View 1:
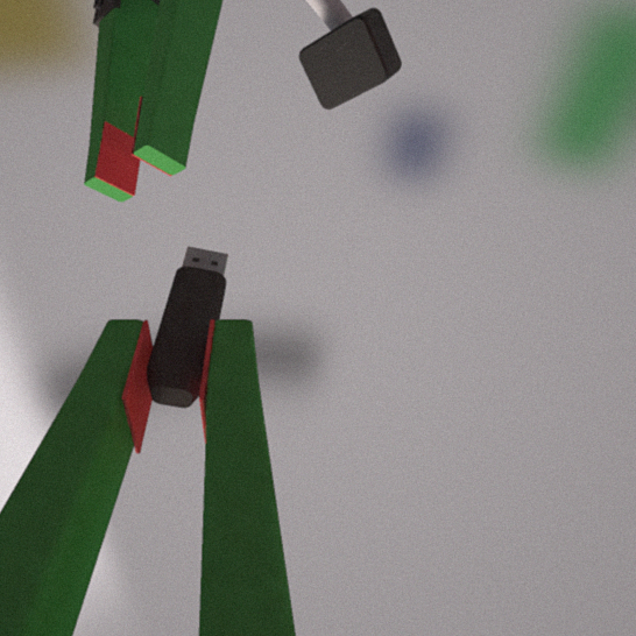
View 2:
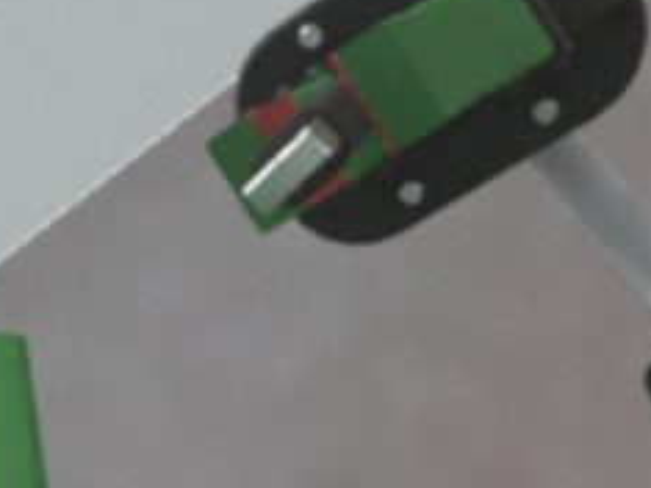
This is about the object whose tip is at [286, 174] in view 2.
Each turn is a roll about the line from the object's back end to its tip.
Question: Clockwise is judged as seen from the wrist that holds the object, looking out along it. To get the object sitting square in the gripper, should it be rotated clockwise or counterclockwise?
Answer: counterclockwise
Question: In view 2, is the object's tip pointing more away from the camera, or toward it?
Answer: toward
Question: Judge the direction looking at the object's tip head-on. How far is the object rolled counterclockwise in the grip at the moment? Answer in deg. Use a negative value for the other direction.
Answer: 11
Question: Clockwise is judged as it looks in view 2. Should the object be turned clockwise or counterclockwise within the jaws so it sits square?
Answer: clockwise
